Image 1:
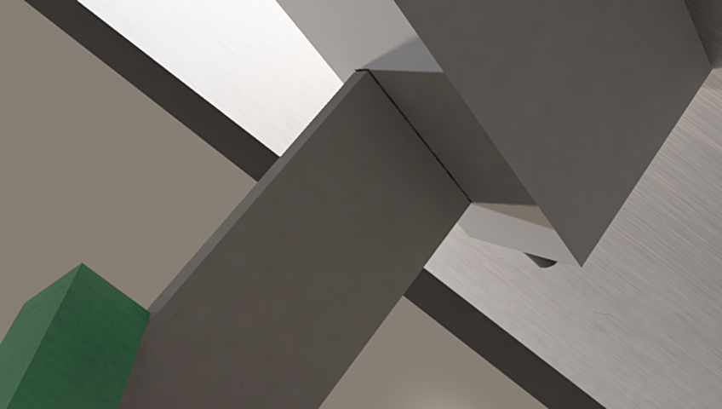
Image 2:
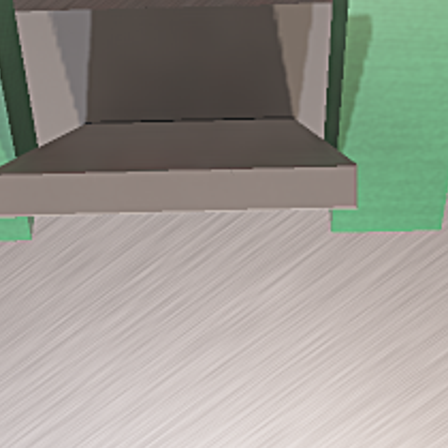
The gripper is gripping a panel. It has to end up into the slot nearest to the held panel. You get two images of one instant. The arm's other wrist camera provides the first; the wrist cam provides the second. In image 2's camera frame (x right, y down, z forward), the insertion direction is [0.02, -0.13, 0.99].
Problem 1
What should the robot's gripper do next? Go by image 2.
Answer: It's lined up and straight, so push it straight in.
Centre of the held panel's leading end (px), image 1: (416, 141)
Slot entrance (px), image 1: (417, 140)
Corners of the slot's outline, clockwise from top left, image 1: (354, 69), (368, 68), (473, 203), (458, 200)
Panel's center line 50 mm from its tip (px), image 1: (253, 344)
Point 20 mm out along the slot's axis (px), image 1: (356, 216)
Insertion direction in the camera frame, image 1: [0.60, -0.75, 0.26]
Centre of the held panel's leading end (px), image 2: (189, 133)
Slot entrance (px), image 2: (189, 133)
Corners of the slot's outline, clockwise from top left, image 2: (84, 122), (295, 116), (295, 144), (85, 149)
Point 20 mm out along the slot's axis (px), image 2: (187, 140)
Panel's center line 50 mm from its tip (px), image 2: (182, 155)
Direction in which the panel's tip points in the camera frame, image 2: [0.01, -0.13, 0.99]
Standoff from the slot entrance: 0.2 mm
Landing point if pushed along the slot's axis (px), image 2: (189, 133)
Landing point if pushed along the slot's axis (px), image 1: (417, 140)
